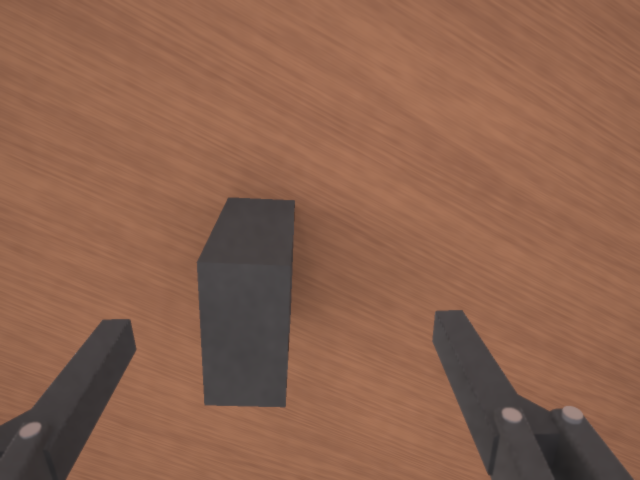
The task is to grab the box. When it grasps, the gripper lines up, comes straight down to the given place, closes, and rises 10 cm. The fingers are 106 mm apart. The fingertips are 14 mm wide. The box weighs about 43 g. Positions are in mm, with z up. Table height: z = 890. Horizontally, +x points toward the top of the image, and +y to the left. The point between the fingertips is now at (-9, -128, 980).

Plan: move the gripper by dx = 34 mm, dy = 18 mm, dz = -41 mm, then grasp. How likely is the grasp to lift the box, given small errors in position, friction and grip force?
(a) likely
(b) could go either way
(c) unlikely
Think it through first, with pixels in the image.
Open fingertips: (110, 206) and (373, 200)
Their height above the table: 49 mm
Way in: clear.
Between the pads: nothing. They close 6 mm to the side of it.
Answer: c
